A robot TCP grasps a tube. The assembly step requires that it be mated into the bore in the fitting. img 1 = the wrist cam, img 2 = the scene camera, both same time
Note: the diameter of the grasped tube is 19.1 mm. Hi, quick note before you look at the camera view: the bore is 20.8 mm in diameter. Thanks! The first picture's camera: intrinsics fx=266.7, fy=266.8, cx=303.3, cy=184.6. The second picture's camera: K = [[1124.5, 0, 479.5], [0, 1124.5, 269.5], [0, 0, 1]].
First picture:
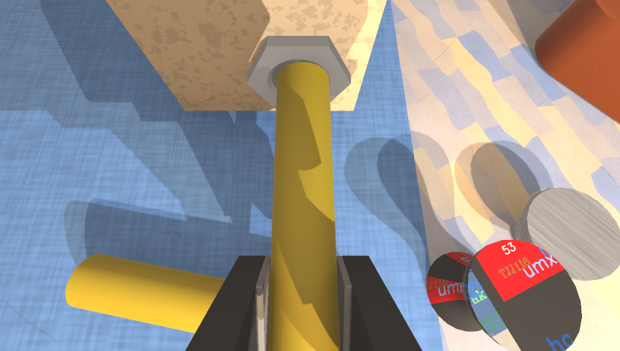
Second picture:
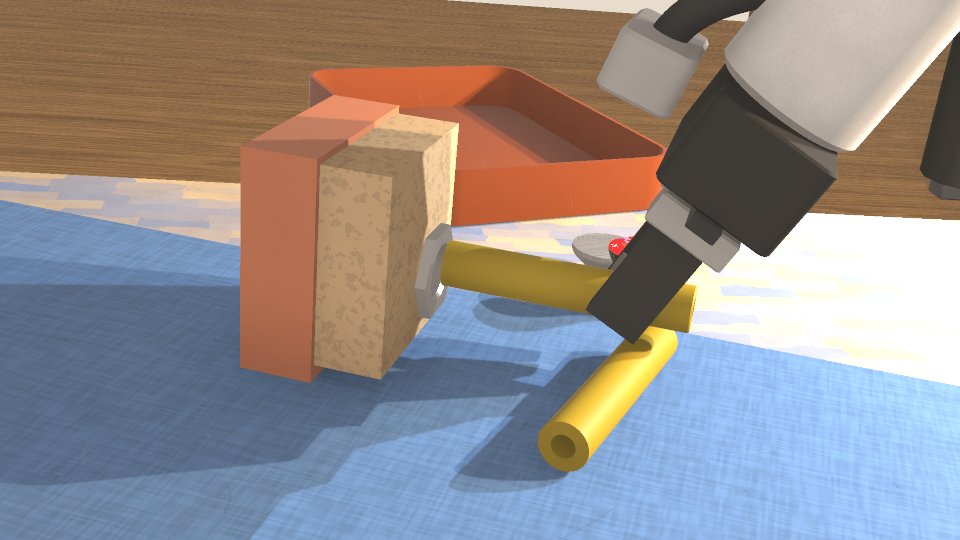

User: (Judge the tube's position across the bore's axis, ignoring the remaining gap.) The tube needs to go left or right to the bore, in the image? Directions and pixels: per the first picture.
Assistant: Left
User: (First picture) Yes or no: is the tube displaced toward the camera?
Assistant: Yes
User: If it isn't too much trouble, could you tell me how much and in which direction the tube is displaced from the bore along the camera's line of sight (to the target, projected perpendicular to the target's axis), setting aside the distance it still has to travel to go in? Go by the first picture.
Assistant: 3.8 mm toward the camera
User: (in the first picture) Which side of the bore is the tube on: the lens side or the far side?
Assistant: the lens side
